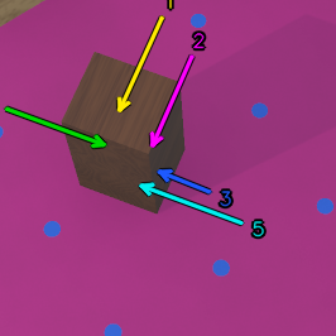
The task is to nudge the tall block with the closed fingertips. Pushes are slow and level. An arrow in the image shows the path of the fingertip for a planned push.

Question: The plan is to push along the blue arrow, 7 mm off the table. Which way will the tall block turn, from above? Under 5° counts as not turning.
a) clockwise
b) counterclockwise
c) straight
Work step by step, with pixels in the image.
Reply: The push goes from (209, 191) to (159, 171).
In the image, it goes mostly left.
The center of mass is at (127, 136). Projected to the push's height, it's at (131, 160).
The push's line passes through the center of mass.
Pushing left, through the center of mass, slides it with almost no turn.
Answer: c
